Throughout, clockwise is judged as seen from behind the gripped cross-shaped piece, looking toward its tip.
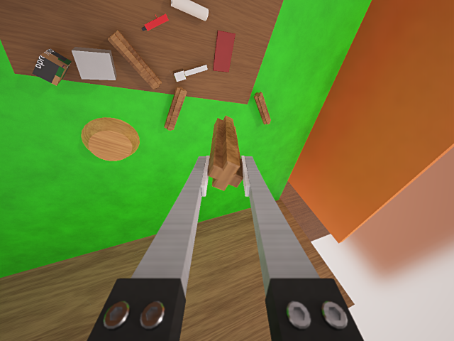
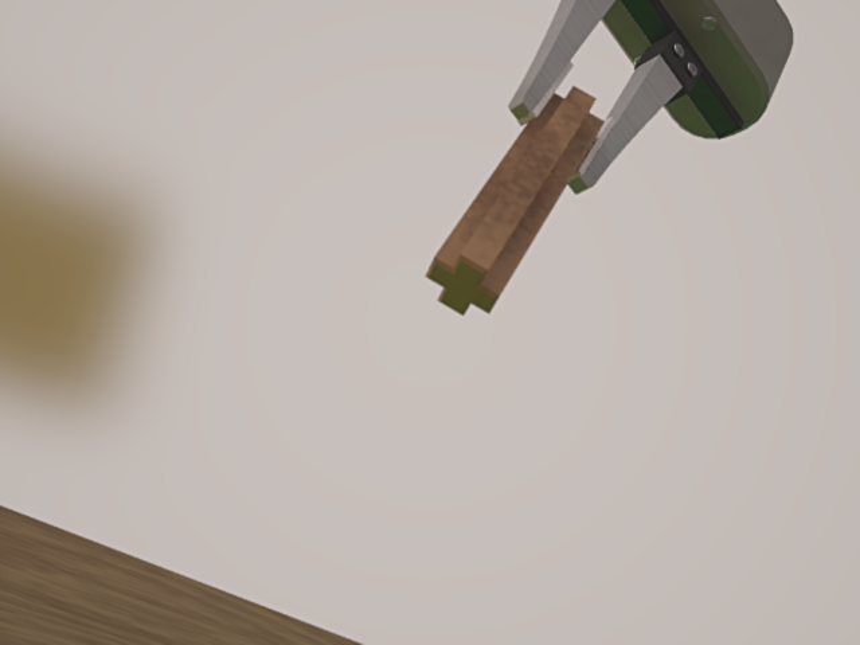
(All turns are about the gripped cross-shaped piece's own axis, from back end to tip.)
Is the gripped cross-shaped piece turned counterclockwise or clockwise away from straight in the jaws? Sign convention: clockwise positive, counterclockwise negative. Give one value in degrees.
+27.2
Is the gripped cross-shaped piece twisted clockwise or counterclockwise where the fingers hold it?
Clockwise
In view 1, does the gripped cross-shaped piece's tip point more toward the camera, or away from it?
Away
